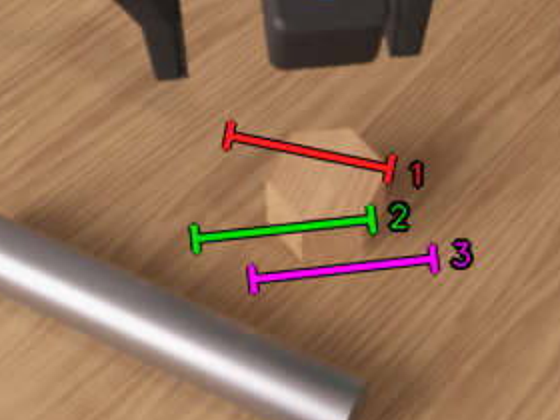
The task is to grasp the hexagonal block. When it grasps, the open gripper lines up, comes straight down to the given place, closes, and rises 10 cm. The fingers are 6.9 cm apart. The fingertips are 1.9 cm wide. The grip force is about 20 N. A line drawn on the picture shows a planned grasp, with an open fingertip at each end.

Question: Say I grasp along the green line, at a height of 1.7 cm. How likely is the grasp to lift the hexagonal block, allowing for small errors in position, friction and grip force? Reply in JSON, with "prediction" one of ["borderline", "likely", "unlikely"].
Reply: {"prediction": "unlikely"}
